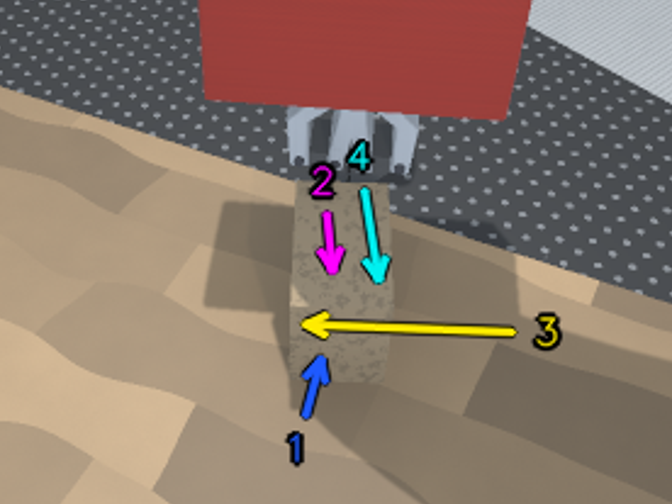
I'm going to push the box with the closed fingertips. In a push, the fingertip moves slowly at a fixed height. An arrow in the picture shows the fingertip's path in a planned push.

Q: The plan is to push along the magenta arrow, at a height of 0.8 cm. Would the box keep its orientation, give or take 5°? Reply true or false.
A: true

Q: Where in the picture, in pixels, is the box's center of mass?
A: (339, 280)

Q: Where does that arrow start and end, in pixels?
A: From (327, 214) to (332, 269)
